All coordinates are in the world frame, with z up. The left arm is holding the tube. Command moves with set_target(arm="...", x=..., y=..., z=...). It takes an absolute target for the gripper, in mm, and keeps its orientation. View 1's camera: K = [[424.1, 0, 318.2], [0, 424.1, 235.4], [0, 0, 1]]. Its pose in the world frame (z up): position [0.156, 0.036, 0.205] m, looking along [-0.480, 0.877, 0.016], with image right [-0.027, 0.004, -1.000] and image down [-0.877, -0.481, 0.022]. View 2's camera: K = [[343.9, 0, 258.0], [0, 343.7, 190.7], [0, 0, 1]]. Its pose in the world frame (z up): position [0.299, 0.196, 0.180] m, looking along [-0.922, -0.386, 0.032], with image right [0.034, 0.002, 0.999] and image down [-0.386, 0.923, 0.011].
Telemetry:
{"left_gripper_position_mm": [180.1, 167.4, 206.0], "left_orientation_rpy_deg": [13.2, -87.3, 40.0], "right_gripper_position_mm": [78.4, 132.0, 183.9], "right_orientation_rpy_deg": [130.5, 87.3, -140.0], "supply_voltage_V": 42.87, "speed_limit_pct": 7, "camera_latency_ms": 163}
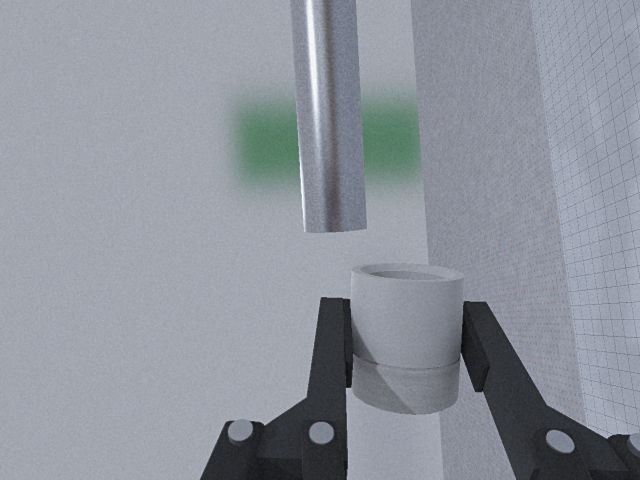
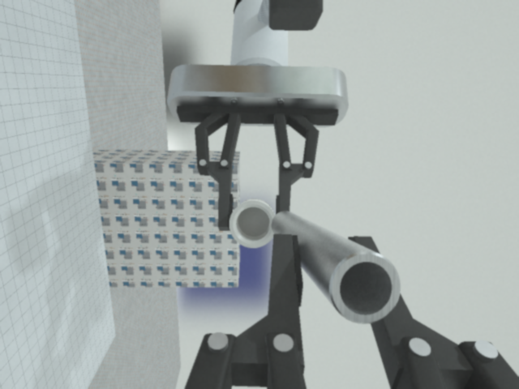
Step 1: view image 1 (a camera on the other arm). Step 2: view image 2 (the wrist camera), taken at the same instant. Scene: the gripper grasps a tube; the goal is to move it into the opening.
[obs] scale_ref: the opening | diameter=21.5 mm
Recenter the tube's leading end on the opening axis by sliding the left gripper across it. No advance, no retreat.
set_target(arm="left", x=178.9, y=168.0, z=186.5)
